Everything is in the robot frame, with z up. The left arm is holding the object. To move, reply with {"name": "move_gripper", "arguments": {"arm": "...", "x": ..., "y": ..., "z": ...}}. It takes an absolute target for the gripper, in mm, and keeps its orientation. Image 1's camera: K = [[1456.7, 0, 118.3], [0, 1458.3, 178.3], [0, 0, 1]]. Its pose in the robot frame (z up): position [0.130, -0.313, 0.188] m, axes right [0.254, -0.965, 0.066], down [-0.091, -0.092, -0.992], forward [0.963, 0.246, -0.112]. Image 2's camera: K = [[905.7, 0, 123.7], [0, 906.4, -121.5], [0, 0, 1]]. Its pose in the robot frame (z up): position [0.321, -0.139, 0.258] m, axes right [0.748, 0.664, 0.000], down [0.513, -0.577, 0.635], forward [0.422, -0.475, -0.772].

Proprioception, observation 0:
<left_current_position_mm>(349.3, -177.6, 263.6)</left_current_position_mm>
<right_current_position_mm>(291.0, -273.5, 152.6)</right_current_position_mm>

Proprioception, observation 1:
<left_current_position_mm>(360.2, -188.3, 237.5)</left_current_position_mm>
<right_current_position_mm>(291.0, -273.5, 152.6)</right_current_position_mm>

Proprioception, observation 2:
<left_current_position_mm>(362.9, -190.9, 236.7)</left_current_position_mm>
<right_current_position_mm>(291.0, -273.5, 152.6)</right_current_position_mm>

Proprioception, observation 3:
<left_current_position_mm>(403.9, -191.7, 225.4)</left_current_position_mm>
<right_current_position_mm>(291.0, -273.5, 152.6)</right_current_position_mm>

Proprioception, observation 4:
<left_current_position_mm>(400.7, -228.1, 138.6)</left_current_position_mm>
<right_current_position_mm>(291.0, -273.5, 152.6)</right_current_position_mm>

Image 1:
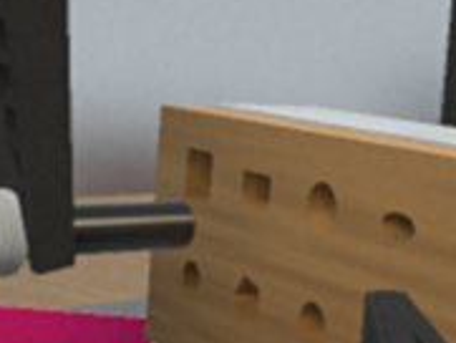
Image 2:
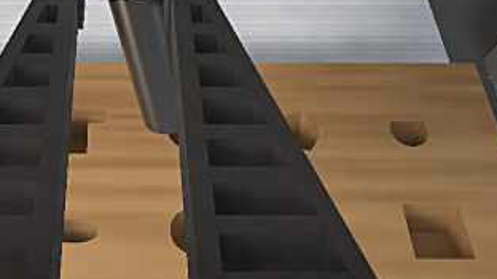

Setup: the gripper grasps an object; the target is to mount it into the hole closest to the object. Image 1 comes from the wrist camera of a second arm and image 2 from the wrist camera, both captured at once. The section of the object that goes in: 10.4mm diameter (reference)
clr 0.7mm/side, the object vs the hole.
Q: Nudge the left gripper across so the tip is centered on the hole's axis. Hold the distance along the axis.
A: {"name": "move_gripper", "arguments": {"arm": "left", "x": 406.4, "y": -223.0, "z": 141.2}}
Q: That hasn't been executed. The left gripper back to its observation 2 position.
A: {"name": "move_gripper", "arguments": {"arm": "left", "x": 362.9, "y": -190.9, "z": 236.7}}
